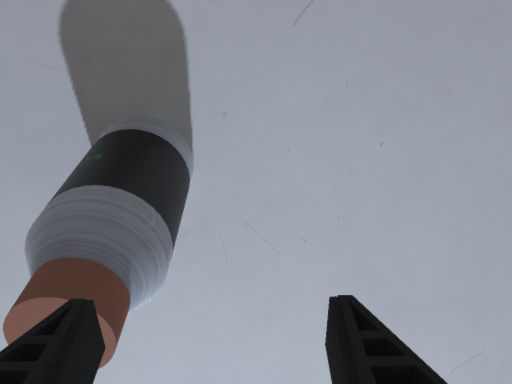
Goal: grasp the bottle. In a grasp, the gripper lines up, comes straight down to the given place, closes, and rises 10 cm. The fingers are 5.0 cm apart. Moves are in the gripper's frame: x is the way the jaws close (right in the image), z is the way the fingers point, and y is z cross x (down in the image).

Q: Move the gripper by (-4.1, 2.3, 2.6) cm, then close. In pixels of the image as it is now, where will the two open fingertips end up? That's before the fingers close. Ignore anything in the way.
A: (3, 317) and (171, 314)

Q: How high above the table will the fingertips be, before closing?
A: 8.5 cm

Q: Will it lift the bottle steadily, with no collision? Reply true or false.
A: true

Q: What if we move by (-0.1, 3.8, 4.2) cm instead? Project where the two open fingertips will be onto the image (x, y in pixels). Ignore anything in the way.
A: (152, 312) and (297, 310)

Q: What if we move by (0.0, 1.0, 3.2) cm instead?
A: (138, 265) and (309, 263)
